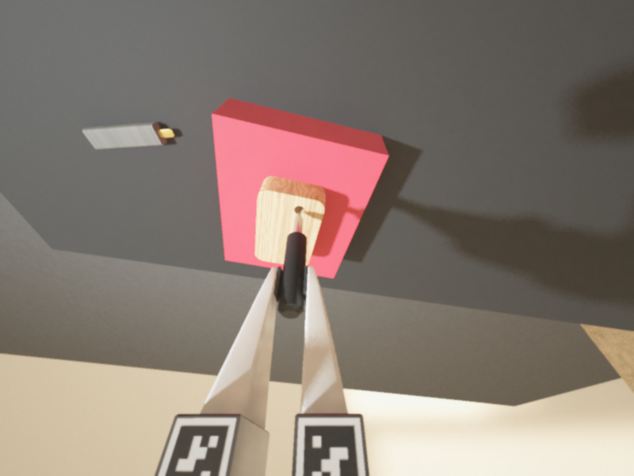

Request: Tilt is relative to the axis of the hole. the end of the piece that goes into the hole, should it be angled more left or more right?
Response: right
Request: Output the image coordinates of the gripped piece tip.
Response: (299, 211)
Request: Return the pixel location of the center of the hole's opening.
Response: (299, 210)
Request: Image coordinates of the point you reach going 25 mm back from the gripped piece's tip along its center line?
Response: (296, 240)
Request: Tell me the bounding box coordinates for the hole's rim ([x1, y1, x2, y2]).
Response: [293, 205, 305, 214]
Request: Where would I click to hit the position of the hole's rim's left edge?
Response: (294, 209)
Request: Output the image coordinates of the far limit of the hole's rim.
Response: (298, 214)
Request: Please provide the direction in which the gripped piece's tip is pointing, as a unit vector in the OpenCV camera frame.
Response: [0.00, -0.71, 0.70]
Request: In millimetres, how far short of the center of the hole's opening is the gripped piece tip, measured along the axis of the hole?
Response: 1 mm
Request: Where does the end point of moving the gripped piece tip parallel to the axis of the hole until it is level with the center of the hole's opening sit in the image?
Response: (299, 210)
